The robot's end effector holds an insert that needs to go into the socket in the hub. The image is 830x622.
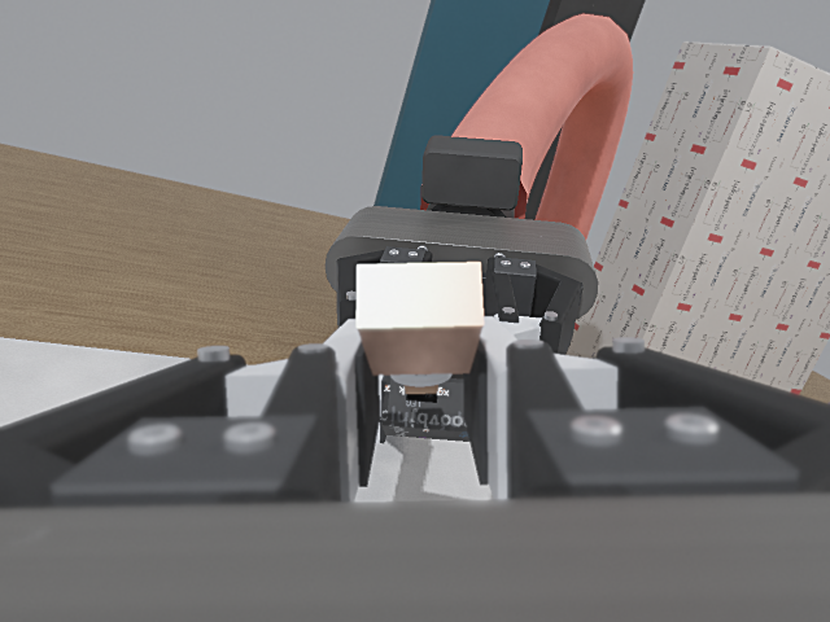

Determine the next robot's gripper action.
Turn the insert 6 degrees clockwise, as seen from its back end. Then guide it straight in.

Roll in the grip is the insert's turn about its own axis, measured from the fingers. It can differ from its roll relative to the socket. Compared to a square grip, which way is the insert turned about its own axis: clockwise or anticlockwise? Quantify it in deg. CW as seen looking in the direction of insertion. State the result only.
0 degrees

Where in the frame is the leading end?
(421, 389)

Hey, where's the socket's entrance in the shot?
(421, 397)

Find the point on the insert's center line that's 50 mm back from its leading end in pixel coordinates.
(420, 338)

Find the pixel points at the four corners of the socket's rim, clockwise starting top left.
(406, 391), (437, 393), (437, 403), (405, 400)

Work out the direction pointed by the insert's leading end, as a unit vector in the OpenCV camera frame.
[0.01, 0.31, 0.95]

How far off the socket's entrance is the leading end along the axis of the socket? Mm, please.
Can't tell exactly when looking along the axis: about 5 to 24 mm. A look from the side would settle it.

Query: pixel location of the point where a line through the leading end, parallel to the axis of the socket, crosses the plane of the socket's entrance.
(421, 397)

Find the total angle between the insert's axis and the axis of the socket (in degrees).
0 degrees
